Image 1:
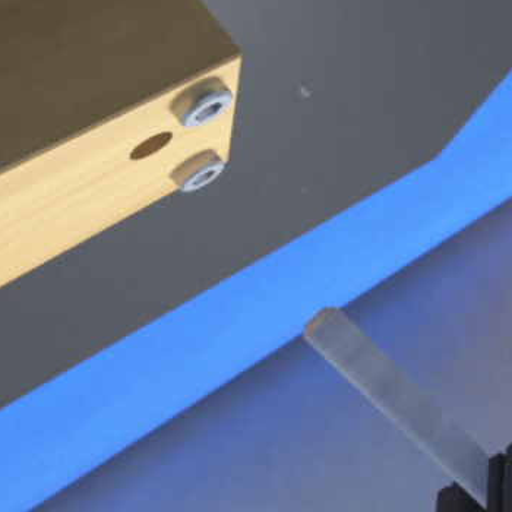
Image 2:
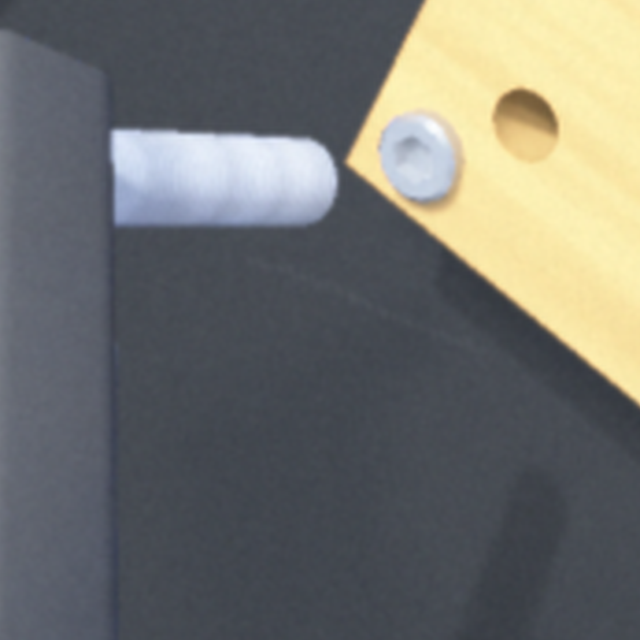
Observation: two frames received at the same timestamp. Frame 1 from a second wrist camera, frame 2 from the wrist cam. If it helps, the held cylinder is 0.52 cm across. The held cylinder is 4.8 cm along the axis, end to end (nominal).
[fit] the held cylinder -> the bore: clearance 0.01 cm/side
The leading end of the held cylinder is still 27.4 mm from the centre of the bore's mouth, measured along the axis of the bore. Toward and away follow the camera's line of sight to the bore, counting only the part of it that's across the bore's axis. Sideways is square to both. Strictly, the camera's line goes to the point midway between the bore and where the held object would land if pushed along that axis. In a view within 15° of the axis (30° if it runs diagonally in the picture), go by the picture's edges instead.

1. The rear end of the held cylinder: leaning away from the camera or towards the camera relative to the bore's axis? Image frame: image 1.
Away
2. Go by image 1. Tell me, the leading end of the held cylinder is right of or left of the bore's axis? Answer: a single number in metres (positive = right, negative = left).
0.002
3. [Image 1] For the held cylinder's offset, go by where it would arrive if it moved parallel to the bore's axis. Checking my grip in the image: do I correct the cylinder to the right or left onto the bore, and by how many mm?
Left, 2 mm
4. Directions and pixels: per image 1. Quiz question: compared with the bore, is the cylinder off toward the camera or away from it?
Away from it
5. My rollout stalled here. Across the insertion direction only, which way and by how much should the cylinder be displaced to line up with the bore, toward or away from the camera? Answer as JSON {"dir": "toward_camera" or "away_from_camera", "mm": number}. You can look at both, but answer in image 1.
{"dir": "toward_camera", "mm": 3}
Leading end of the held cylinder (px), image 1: (315, 317)
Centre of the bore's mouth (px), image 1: (151, 145)
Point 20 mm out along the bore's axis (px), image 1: (257, 279)
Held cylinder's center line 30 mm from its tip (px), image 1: (479, 474)
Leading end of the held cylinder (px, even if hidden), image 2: (309, 181)
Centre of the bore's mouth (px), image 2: (525, 125)
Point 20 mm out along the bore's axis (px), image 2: (389, 206)
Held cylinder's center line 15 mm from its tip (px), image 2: (166, 178)
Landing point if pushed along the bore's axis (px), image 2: (505, 75)
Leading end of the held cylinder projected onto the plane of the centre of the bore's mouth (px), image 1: (175, 140)
